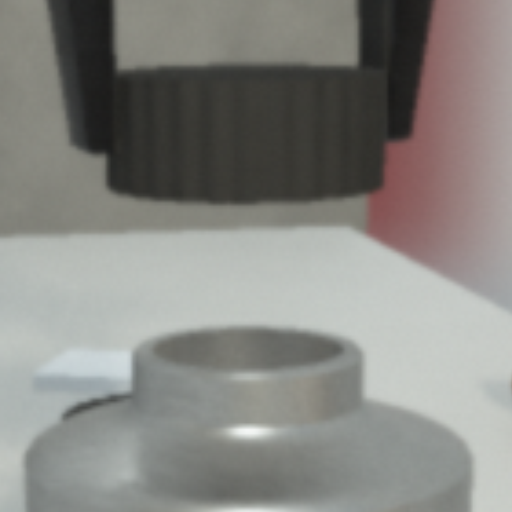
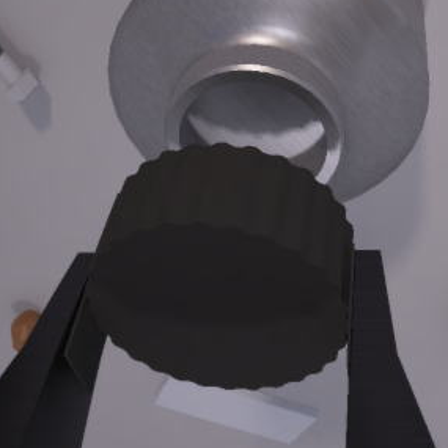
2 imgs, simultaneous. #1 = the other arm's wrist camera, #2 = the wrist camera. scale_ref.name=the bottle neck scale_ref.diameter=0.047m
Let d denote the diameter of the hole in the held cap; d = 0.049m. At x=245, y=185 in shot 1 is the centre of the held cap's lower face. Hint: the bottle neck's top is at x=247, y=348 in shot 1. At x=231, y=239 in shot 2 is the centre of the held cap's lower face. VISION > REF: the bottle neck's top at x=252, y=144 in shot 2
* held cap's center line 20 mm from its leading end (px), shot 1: x=245, y=82
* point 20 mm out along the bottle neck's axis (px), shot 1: x=247, y=249
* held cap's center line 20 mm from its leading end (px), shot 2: x=217, y=311
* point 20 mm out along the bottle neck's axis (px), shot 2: x=239, y=198
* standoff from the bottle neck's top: 32.6 mm
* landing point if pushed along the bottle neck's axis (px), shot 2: x=253, y=147
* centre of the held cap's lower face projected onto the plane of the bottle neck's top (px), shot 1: x=245, y=347

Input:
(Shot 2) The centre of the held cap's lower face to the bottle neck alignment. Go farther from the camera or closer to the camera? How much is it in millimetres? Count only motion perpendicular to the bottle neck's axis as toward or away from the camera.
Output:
closer, 0.8 mm

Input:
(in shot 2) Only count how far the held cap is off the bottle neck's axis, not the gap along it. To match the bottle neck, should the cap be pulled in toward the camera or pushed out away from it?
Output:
Pulled in
